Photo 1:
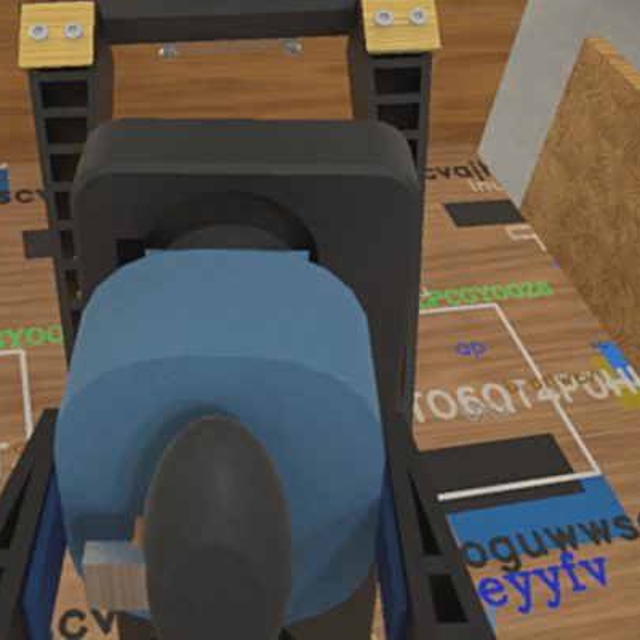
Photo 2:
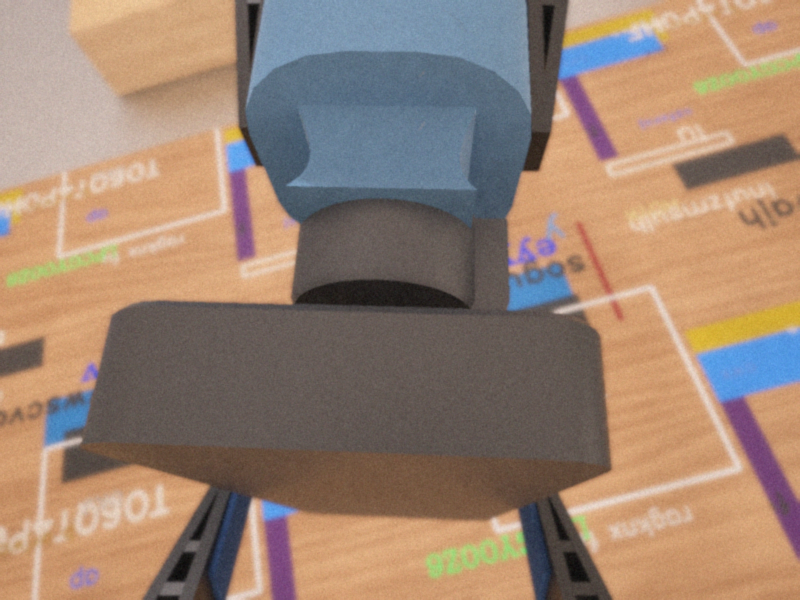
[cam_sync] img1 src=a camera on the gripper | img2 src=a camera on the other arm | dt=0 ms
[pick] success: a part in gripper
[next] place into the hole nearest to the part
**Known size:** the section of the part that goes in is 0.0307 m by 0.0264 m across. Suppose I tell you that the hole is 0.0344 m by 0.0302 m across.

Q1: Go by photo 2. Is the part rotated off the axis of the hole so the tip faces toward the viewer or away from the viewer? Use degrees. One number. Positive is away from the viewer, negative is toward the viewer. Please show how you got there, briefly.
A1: Tip at [383, 315]
50 mm back along its center line: [399, 45]
If it were straight, that would be at [399, 45]
The difference has a component of 0.0 px toward the viewer
At about 4.41 px/mm, that's 0.0 / 4.41 = 0.0 mm
Its back end leans asin(0.0 / 50) = 0° that way
Answer: 0
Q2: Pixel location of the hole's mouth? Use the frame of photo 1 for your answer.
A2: [230, 264]
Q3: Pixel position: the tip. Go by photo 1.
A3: [229, 286]
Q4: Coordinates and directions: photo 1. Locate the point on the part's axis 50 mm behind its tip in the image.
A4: [218, 547]
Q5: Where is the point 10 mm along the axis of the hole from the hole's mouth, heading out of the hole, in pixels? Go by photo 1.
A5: [229, 302]
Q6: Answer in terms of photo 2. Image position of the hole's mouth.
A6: [381, 354]
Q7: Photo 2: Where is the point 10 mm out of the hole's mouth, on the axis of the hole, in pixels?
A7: [384, 288]
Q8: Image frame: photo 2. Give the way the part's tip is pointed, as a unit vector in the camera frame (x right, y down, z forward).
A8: [-0.04, 0.93, -0.38]
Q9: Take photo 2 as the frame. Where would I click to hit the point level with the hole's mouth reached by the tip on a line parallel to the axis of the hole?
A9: [381, 354]
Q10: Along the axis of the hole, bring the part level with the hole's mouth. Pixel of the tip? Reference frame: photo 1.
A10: [230, 264]
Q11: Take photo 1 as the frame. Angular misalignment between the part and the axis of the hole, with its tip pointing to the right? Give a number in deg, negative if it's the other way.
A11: 0
